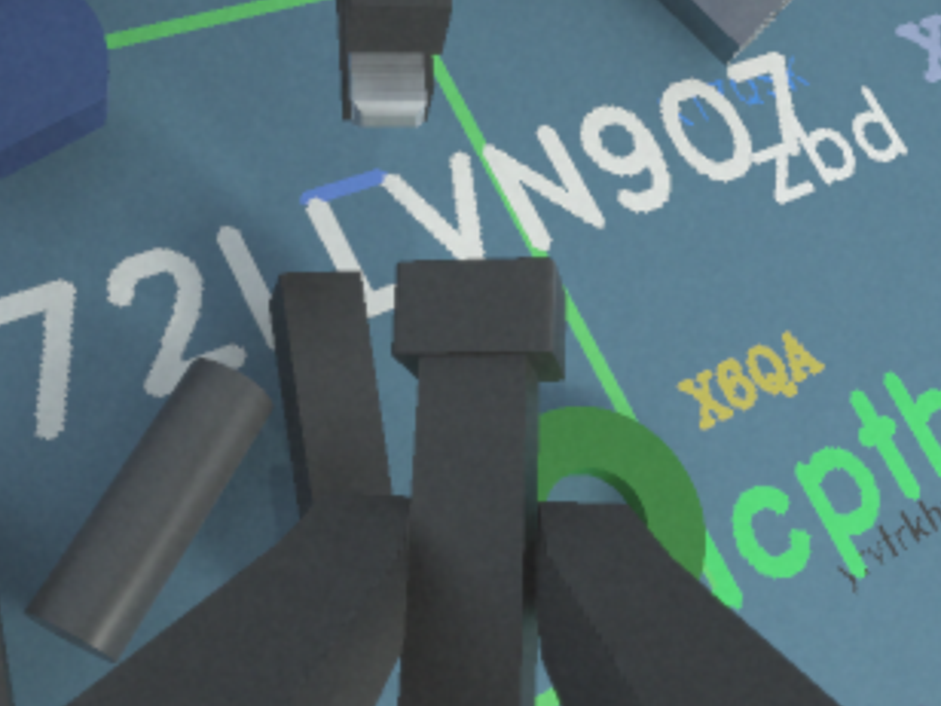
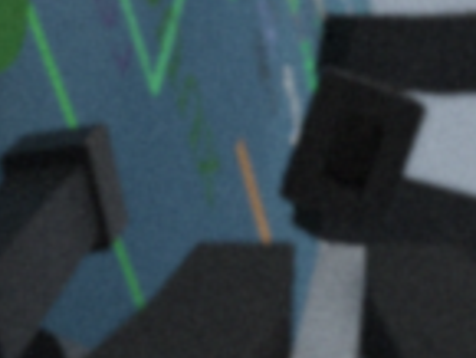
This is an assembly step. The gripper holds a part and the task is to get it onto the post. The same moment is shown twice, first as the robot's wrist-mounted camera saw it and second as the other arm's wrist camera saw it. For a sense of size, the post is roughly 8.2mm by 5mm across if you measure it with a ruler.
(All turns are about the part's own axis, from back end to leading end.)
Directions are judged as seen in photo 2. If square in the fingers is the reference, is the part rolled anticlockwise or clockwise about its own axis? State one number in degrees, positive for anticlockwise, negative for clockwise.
-11

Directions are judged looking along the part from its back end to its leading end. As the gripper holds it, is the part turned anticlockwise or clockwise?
anticlockwise
